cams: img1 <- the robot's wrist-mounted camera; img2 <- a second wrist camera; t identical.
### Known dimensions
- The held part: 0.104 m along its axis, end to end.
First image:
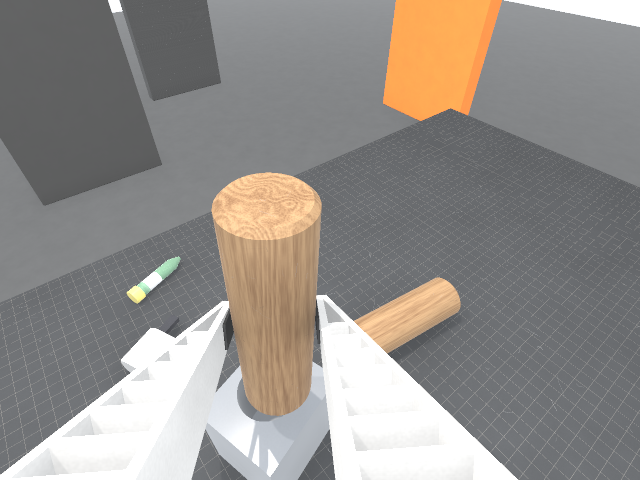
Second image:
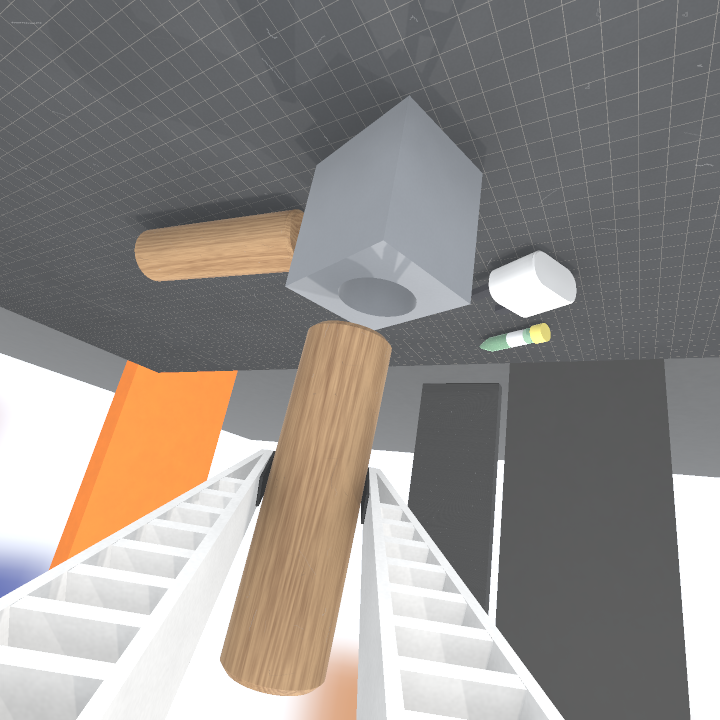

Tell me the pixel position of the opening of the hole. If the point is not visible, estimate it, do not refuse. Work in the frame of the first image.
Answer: (267, 390)

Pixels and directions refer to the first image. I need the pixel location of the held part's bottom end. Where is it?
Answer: (278, 384)

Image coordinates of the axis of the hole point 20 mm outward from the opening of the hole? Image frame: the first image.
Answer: (263, 371)

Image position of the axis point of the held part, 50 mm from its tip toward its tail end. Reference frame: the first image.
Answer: (274, 317)

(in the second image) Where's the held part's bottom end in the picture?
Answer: (350, 336)

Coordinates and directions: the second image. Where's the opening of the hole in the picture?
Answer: (377, 298)

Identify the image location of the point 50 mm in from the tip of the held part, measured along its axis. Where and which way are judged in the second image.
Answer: (317, 480)

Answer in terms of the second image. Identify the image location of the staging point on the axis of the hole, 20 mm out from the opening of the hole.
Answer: (368, 346)

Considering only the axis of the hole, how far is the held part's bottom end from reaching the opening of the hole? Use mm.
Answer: 20.1 mm

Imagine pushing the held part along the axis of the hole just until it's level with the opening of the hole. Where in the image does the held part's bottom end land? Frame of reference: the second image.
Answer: (360, 287)

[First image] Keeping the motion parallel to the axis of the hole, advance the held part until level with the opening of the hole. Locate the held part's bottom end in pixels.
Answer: (281, 402)

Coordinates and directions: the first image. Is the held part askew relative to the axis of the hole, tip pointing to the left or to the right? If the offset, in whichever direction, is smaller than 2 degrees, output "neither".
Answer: Left

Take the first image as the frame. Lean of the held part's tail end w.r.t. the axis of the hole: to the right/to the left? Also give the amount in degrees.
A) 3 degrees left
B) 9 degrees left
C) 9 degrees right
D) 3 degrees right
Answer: D

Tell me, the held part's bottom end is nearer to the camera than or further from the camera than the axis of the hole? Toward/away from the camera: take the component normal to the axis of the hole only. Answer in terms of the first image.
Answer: Nearer

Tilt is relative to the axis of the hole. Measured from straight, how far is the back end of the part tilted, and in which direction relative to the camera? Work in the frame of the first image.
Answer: 2°, away from the camera

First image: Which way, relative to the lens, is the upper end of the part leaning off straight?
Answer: Away from the lens

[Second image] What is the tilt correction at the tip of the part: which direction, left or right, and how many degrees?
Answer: Left, 2°
